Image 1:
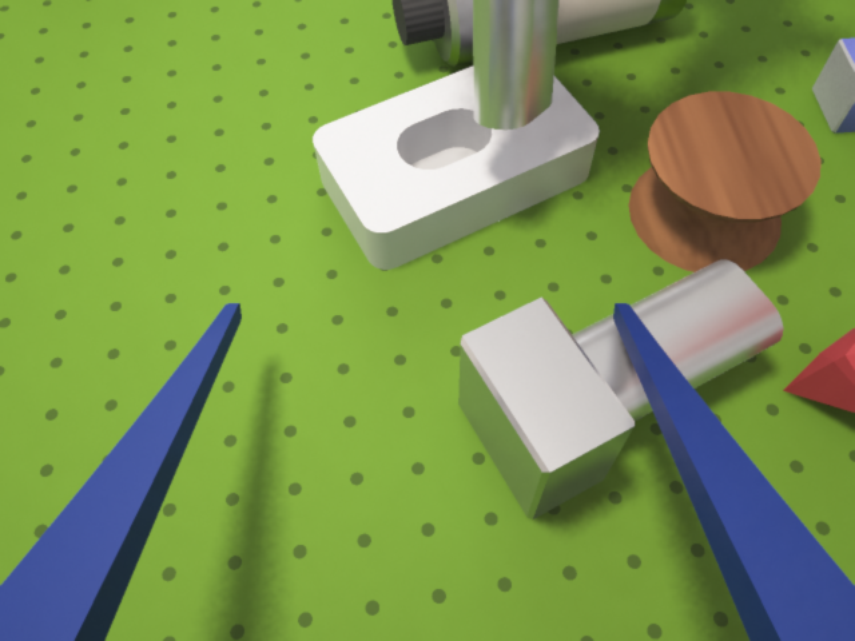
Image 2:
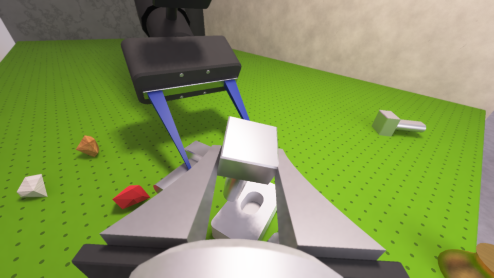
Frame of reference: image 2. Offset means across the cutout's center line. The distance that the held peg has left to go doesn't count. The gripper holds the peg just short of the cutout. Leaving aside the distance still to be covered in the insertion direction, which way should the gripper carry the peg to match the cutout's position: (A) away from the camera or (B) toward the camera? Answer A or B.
A

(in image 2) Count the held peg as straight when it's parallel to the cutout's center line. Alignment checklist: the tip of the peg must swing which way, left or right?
right

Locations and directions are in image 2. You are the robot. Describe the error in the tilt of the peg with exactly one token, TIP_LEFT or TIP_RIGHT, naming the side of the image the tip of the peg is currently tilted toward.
TIP_LEFT

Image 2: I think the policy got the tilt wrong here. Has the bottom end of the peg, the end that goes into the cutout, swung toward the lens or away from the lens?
away

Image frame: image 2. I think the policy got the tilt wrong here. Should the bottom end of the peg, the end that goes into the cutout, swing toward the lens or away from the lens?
toward

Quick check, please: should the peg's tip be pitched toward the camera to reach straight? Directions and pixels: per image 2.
Yes

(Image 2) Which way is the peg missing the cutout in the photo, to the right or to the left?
It's missing it to the left.

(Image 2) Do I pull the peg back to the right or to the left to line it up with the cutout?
right

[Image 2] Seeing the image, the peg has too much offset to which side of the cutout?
The left

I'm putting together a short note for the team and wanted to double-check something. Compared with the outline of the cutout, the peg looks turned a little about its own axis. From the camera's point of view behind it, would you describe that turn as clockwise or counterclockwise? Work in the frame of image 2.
Counterclockwise

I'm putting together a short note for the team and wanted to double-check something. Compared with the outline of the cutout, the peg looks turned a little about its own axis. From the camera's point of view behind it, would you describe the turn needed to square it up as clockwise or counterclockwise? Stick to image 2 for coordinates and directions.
Clockwise

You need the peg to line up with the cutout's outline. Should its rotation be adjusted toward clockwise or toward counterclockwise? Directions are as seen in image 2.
It should be adjusted toward clockwise.
